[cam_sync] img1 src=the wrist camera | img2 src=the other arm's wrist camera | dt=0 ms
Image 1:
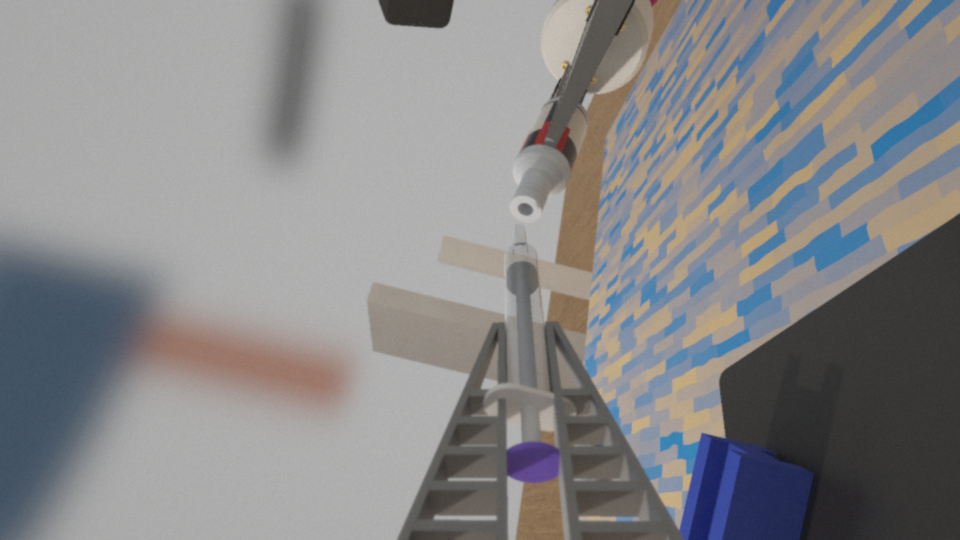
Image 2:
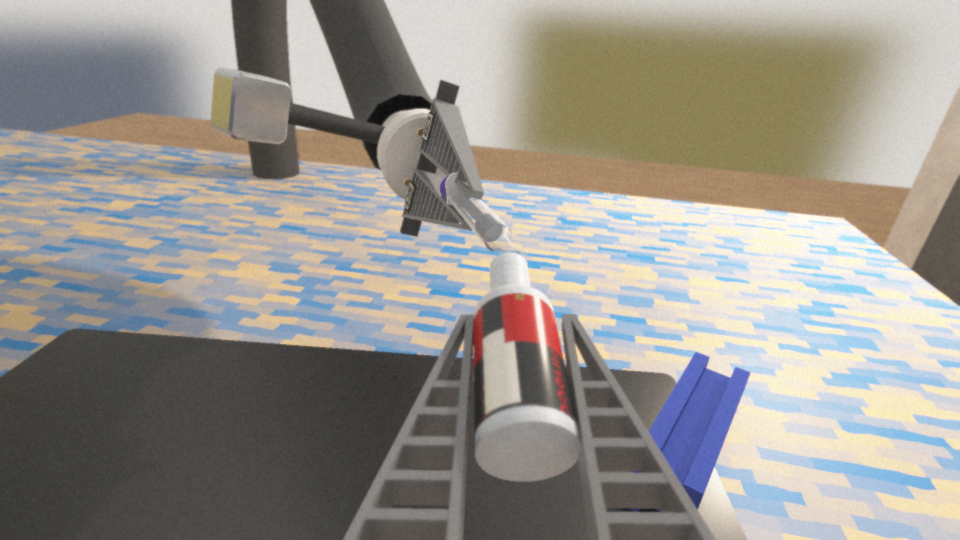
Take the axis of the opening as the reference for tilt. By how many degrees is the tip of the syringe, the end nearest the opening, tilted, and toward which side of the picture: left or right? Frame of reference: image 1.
13° to the left
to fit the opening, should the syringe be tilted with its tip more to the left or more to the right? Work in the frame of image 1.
right
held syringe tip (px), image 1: (519, 228)
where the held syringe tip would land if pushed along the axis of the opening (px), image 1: (524, 214)
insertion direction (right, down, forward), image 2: [0.02, 0.61, -0.79]
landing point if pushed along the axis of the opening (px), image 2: (516, 269)
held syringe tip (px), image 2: (514, 255)
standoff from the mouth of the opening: 8.3 mm
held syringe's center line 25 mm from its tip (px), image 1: (521, 266)
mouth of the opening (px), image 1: (525, 209)
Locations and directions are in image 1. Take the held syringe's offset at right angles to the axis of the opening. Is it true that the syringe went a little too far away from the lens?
Yes
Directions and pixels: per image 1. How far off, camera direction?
2.8 mm too far from the camera.
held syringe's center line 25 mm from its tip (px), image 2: (493, 233)
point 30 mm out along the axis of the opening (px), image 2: (503, 221)
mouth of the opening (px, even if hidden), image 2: (508, 268)
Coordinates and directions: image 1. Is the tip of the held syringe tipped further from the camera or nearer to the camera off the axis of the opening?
further
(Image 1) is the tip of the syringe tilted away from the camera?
yes
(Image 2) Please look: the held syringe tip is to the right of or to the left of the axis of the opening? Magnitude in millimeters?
2.6 mm right
